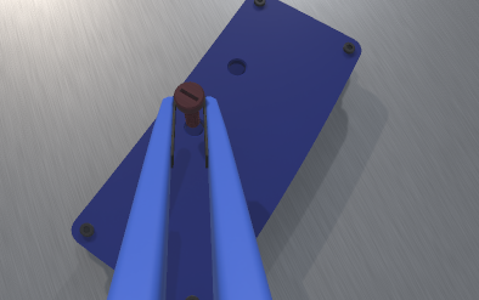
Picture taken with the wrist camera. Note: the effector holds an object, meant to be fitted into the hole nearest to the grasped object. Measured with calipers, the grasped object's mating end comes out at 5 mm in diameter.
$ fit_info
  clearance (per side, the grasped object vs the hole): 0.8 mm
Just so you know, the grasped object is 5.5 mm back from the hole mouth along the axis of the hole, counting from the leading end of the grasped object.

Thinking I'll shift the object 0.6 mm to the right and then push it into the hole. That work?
No. Swing the object's rear end 3° to the right, pivoting on its tip. Then make that move, and slide it straight in.
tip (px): (193, 121)
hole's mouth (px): (194, 127)
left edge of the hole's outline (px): (185, 127)
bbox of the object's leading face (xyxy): [186, 115, 199, 128]
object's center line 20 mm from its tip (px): (189, 98)
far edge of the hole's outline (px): (194, 118)
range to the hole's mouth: 17.4 cm
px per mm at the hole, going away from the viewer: 2.6
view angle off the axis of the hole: 21°
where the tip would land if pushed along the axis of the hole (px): (192, 127)
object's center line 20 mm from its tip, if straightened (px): (193, 98)
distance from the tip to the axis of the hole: 0.6 mm
